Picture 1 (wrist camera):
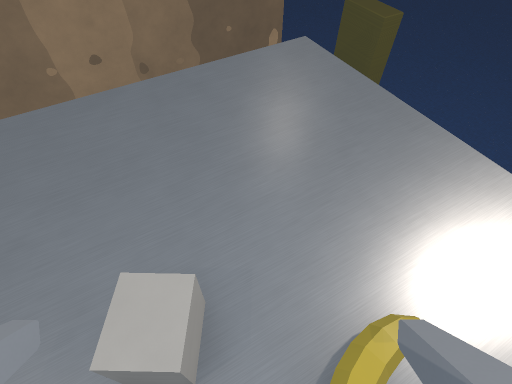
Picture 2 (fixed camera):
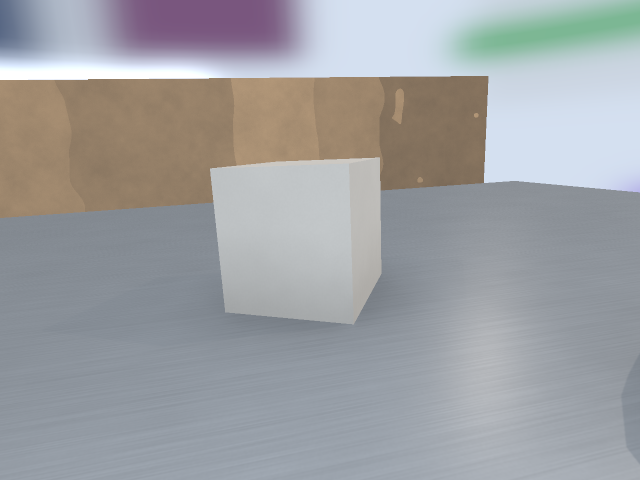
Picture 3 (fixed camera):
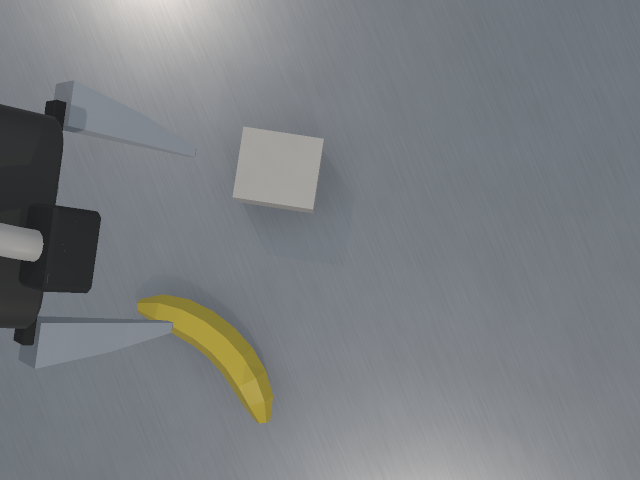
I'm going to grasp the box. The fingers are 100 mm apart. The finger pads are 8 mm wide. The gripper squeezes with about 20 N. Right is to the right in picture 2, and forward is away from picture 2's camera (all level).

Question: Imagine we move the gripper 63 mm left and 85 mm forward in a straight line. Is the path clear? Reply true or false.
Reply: true
